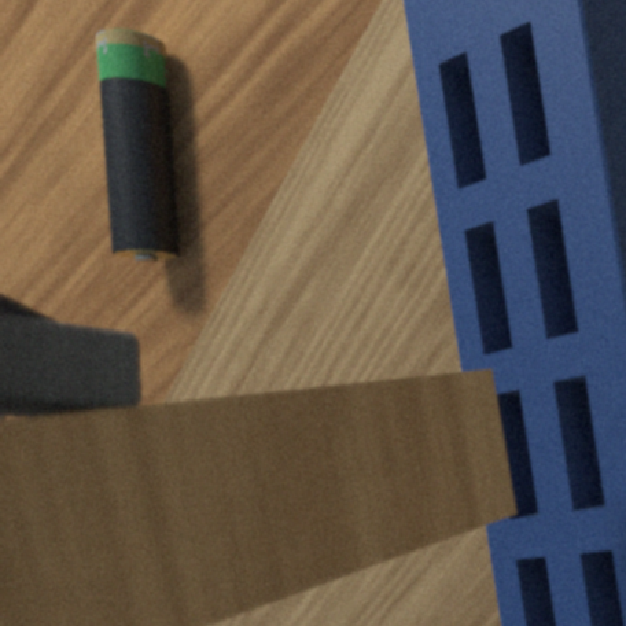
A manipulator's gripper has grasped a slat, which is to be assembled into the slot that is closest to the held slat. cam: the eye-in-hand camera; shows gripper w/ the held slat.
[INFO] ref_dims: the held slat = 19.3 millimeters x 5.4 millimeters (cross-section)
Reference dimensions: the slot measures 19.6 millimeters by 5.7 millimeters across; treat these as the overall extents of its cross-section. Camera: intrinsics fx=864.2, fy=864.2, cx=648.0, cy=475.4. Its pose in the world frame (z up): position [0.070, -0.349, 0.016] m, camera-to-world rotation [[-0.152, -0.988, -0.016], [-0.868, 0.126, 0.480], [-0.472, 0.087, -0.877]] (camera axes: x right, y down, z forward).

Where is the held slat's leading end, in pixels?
(489, 443)
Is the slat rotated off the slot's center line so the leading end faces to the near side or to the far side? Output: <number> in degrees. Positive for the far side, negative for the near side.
1
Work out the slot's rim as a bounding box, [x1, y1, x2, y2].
[553, 374, 605, 511]
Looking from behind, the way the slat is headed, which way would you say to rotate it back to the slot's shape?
Counterclockwise.
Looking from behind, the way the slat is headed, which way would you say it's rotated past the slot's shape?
Clockwise.
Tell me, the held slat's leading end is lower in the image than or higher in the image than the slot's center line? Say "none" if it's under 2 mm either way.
none
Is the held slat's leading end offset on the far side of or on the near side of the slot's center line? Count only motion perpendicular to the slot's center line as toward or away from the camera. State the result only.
far side
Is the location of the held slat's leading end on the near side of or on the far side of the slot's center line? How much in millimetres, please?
3 mm to the far side
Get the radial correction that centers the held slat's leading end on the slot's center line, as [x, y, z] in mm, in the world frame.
[-1.4, -3.2, 0.0]
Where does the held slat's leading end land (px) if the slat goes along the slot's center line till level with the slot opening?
(559, 437)
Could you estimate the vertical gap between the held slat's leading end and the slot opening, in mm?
17
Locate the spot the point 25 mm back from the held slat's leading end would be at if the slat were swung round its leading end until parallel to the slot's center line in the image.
(341, 456)
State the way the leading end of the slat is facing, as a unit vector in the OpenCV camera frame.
[0.45, -0.17, 0.88]
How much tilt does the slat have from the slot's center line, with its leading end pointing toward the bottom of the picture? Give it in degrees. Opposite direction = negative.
-5
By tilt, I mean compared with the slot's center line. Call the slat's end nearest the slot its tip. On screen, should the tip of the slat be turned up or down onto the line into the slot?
down
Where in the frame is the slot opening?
(579, 443)
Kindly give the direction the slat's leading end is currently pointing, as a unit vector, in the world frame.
[0.09, 0.01, -1.00]
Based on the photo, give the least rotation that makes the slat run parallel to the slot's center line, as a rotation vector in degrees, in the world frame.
[-1, 5, 0]
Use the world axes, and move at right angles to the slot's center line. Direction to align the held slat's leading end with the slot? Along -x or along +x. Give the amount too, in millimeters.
1 mm -x
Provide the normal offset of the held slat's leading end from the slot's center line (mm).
4
